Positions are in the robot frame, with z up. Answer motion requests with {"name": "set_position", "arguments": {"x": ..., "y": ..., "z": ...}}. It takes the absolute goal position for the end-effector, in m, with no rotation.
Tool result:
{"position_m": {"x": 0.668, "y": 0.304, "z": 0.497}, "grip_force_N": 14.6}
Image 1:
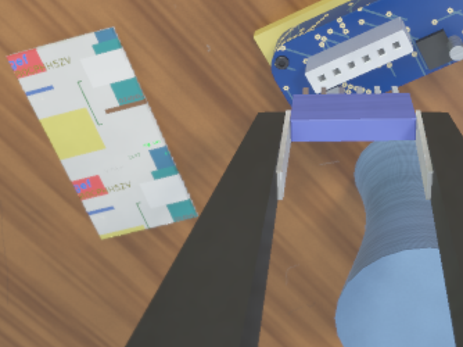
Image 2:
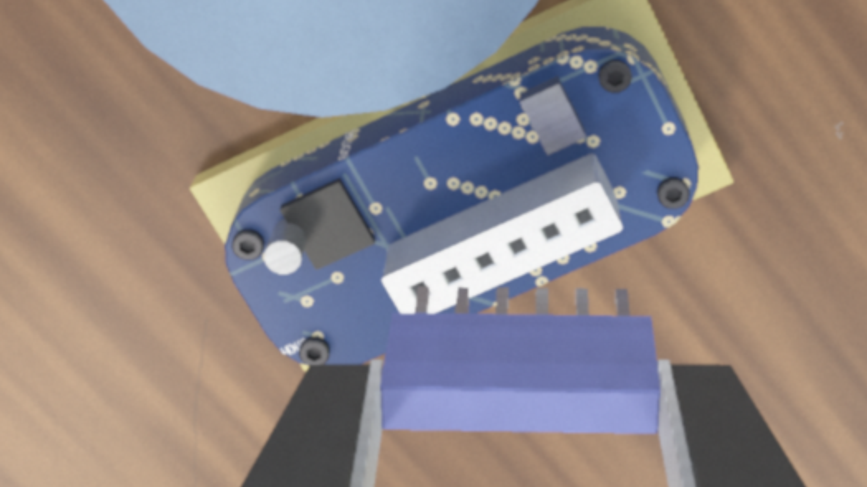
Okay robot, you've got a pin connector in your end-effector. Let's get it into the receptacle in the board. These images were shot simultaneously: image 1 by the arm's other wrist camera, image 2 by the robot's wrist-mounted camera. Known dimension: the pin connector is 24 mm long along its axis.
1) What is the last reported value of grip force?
14.6 N
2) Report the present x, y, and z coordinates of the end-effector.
{"x": 0.668, "y": 0.304, "z": 0.497}
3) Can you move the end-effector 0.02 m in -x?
{"name": "set_position", "arguments": {"x": 0.648, "y": 0.304, "z": 0.497}}
